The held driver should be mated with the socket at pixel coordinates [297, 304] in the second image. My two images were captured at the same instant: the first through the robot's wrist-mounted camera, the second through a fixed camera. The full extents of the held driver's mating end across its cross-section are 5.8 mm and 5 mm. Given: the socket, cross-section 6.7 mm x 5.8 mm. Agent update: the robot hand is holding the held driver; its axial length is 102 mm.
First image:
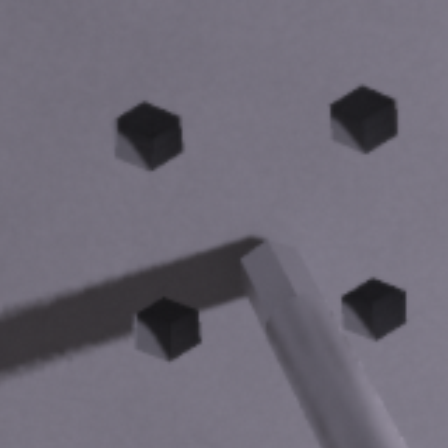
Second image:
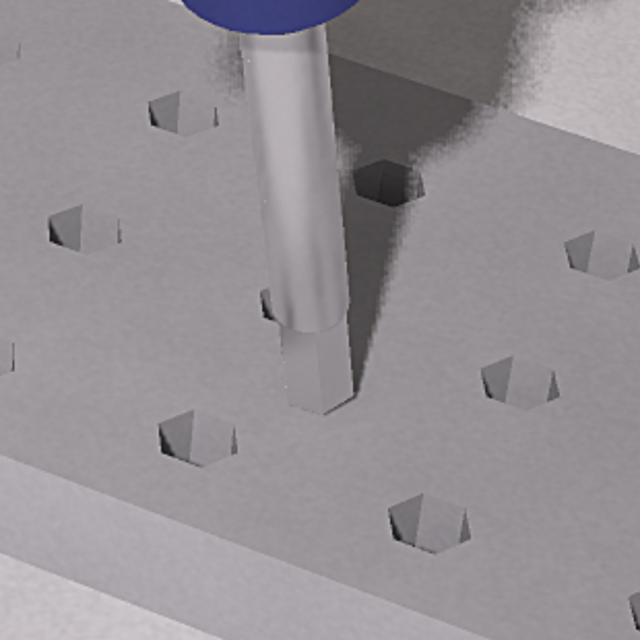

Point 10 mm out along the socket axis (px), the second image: [309, 203]
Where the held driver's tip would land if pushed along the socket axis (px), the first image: [267, 261]
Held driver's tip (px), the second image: [319, 388]
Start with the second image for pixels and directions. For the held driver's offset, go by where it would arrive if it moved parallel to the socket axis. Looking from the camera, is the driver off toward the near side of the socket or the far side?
Near side
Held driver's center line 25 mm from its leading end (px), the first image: [352, 425]
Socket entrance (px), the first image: [166, 329]
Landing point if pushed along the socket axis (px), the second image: [318, 395]
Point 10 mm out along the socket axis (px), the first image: [164, 389]
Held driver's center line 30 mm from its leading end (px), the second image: [290, 112]
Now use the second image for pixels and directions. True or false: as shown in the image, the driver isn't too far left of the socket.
True
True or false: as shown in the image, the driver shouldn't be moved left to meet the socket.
False
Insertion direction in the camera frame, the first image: [-0.20, -0.37, 0.90]
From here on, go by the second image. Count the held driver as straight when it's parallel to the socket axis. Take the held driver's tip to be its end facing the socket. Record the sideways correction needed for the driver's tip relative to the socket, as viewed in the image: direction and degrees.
Left, 8°
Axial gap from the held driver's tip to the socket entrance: 1 mm
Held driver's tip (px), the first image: [268, 265]
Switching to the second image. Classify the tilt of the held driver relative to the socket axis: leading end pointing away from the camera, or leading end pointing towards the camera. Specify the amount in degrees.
Away, 11°
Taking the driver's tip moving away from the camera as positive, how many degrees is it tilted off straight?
11°
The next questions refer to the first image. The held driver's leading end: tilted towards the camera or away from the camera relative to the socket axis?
Towards
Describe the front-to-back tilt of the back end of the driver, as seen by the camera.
Leaning away from the camera
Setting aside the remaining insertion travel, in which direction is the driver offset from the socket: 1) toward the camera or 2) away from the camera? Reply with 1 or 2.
1
